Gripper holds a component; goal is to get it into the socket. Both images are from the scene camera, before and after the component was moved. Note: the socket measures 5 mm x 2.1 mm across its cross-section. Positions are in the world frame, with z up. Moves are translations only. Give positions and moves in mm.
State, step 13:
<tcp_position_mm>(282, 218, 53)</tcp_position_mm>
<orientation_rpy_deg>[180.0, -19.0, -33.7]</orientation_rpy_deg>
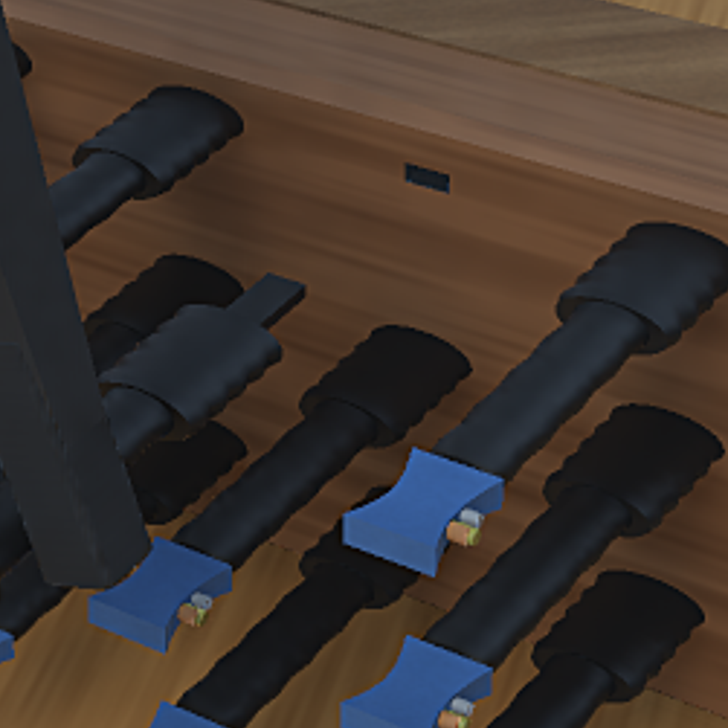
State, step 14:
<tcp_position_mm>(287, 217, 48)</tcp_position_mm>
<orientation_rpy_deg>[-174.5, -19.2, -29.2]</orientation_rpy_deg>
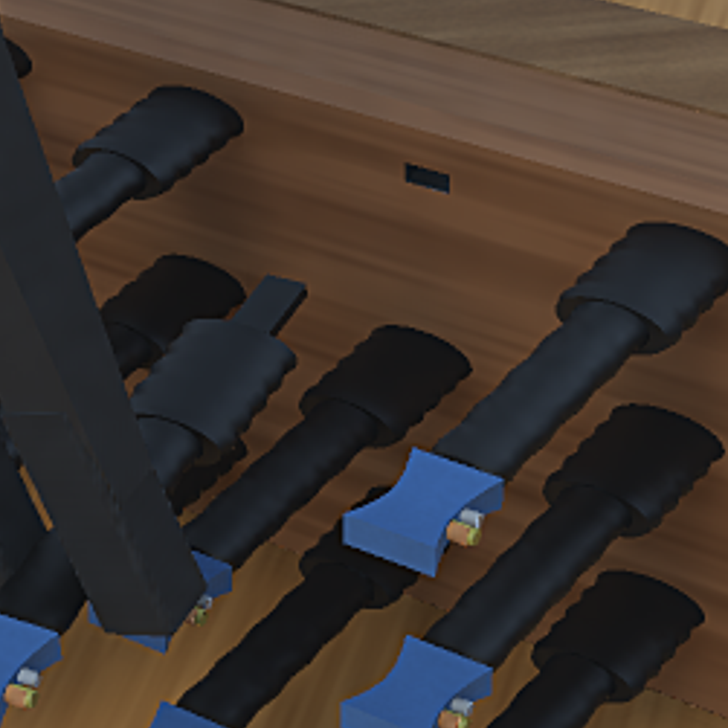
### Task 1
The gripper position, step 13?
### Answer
(282, 218, 53)
